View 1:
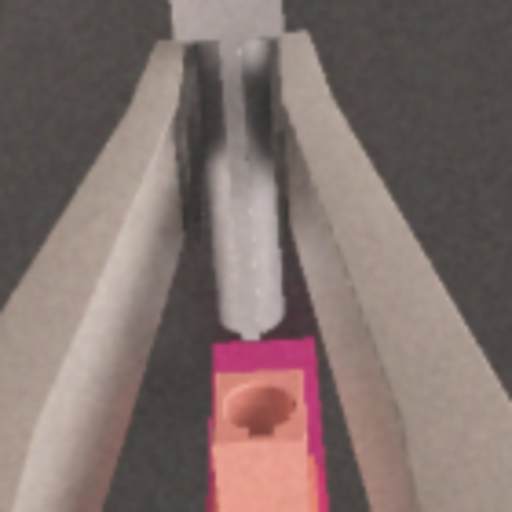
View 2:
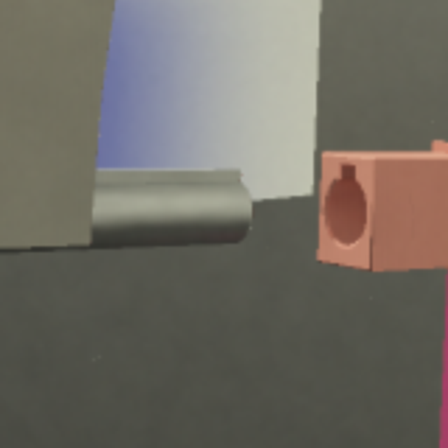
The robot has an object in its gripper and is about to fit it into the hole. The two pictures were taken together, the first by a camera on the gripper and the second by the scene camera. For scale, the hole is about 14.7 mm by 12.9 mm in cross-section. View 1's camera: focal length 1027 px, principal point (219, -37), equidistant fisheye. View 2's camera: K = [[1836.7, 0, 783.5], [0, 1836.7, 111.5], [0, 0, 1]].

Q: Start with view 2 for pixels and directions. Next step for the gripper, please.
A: It's lined up and straight, so slide it straight in.
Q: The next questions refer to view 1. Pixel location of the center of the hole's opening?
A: (259, 405)
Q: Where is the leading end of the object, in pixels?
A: (251, 315)
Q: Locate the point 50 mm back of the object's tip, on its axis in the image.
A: (232, 58)
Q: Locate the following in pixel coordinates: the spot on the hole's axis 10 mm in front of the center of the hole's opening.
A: (256, 366)
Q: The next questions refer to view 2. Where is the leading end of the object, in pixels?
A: (237, 211)
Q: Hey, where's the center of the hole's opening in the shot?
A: (345, 211)
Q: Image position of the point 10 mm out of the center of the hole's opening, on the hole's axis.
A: (298, 212)
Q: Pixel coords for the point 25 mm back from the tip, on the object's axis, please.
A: (103, 215)
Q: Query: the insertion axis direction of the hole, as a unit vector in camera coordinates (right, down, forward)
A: [0.67, 0.02, 0.74]
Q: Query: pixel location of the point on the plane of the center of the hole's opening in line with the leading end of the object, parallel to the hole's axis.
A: (345, 208)
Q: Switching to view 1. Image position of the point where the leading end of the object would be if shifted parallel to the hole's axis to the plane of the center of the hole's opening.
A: (258, 407)
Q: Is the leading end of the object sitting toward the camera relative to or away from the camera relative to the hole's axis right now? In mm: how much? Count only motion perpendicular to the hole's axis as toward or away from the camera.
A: toward, 0.5 mm
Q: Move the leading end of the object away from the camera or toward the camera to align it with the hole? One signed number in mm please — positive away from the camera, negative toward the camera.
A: 0.5
